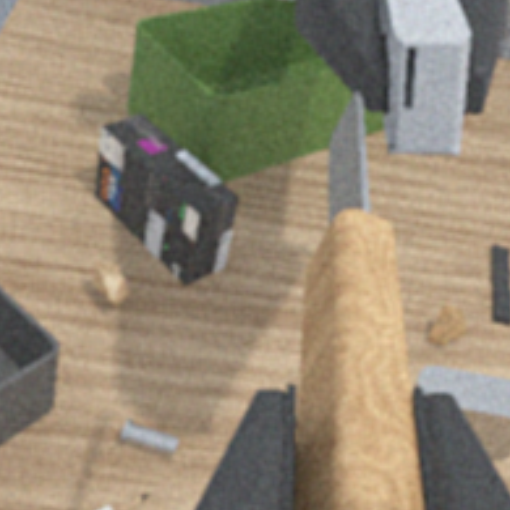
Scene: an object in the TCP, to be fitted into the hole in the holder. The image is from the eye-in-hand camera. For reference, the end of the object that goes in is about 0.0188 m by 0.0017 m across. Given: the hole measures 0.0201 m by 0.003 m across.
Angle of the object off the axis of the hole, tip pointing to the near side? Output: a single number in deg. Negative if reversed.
-1

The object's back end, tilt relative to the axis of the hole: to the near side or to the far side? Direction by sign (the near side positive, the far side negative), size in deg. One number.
+1

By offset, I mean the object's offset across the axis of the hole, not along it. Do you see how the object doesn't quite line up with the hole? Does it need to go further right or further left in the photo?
It needs to go further right.

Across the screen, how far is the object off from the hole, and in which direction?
20.2 mm to the left

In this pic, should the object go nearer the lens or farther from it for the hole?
Nearer

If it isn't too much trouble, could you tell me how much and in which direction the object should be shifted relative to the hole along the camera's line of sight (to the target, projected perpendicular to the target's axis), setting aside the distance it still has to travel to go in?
8.5 mm toward the camera

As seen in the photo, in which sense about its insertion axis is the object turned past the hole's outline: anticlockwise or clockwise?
clockwise

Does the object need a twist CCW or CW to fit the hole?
It needs a 24° twist CCW.

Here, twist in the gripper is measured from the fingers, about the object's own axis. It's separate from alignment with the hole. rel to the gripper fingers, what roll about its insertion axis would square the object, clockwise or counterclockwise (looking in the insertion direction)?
counterclockwise

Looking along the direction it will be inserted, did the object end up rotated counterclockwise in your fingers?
No

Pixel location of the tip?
(345,113)

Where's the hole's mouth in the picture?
(410,78)

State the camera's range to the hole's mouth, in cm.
26.6 cm

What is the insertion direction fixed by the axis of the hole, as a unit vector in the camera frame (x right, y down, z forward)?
[0.03, -0.43, 0.90]

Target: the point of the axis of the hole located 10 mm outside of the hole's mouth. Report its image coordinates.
(412,92)

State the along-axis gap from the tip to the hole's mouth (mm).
1.0 mm

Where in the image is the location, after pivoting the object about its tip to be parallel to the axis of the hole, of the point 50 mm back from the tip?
(347,198)

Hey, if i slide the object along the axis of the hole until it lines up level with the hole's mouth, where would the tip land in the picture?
(345,112)
